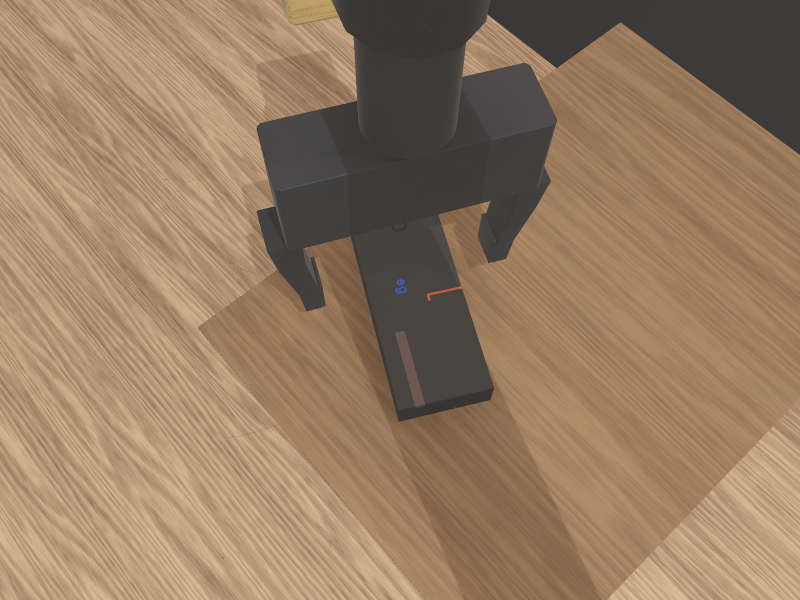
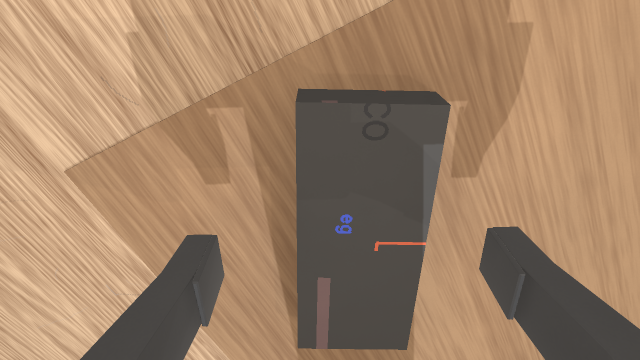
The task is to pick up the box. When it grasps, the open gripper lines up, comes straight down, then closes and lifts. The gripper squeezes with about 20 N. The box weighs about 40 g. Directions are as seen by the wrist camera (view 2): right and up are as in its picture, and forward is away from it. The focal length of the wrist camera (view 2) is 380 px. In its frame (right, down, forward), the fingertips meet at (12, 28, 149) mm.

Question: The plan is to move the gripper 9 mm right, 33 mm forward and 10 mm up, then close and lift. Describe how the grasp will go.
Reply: It's held firmly, and lifts cleanly.

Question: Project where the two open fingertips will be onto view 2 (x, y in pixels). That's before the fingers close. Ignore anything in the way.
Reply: (257, 220) and (471, 214)

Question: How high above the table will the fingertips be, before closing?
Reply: 6 mm

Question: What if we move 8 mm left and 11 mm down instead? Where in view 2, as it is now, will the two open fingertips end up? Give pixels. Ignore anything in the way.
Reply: (200, 282) and (461, 276)
